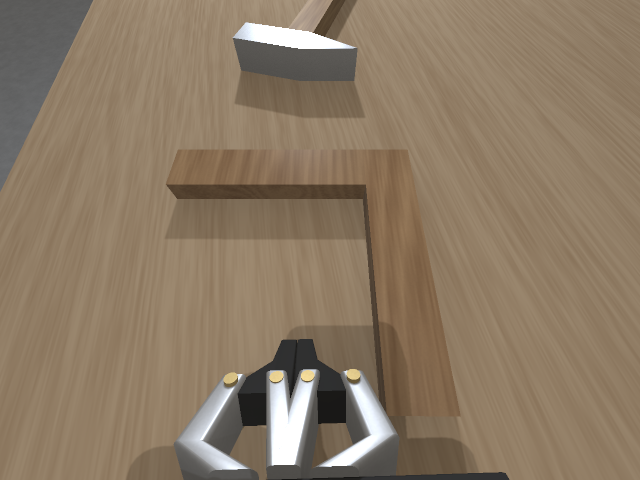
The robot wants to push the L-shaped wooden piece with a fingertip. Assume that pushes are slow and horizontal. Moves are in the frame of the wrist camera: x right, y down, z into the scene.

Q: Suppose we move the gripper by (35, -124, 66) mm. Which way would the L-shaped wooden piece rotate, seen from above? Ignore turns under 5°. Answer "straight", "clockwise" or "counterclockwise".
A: straight
